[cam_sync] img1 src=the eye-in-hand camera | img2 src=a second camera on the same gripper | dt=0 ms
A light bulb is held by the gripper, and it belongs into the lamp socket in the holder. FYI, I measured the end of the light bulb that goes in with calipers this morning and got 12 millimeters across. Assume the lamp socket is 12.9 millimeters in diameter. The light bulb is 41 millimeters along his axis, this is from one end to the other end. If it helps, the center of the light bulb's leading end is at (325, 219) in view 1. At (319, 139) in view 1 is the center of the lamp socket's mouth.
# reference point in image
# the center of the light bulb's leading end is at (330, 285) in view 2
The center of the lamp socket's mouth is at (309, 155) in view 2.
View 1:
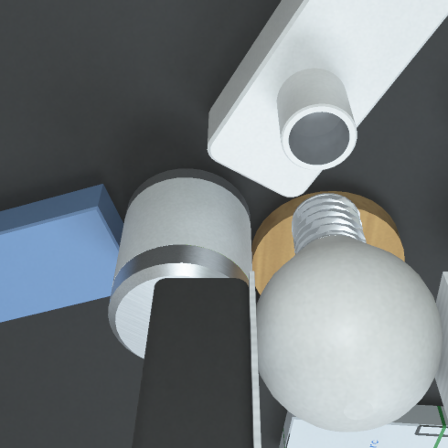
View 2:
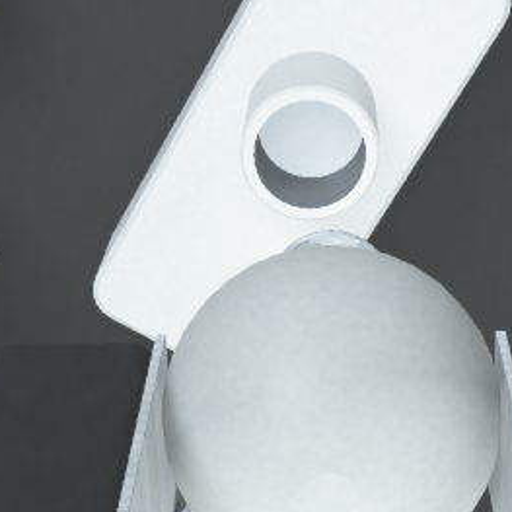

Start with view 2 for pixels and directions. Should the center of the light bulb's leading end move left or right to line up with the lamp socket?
left
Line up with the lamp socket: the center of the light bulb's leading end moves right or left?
left
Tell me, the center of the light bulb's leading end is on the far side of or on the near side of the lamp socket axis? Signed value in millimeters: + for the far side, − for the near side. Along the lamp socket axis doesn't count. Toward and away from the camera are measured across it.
+3.1
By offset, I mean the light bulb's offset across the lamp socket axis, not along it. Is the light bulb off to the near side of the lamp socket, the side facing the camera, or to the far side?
far
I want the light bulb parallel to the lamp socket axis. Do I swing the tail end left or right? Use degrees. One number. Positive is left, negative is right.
0
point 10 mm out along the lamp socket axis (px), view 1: (323, 164)
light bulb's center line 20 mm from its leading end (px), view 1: (339, 299)
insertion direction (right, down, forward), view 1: [-0.01, -0.63, 0.78]
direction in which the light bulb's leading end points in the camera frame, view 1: [-0.01, -0.63, 0.78]
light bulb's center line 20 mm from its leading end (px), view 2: (330, 374)
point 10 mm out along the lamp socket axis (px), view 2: (308, 182)
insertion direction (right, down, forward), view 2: [0.05, -0.41, 0.91]
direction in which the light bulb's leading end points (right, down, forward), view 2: [0.05, -0.41, 0.91]
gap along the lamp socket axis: 32.5 mm
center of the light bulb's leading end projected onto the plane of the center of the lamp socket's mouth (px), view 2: (330, 181)
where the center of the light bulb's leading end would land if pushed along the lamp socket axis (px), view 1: (308, 125)
